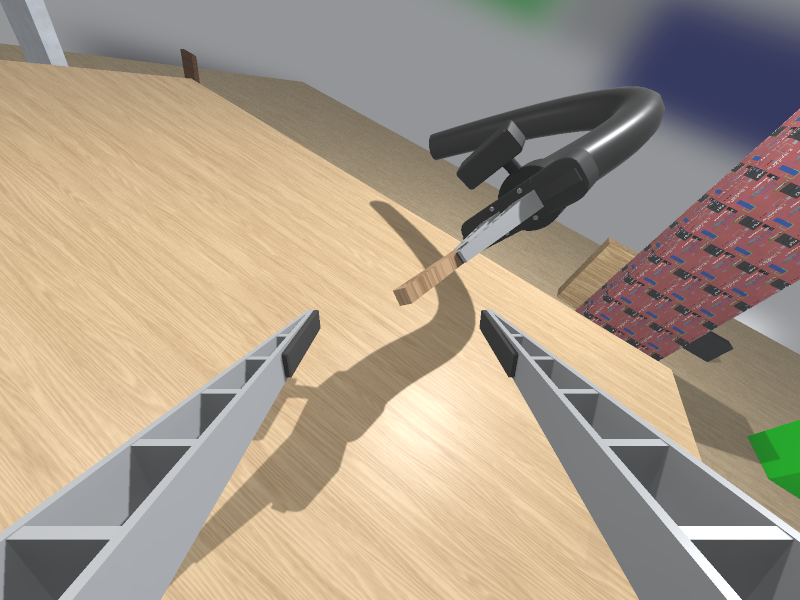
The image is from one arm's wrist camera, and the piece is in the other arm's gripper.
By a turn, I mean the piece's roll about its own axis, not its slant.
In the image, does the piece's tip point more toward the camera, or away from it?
Toward

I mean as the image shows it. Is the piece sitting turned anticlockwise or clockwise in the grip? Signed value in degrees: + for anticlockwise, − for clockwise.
-10
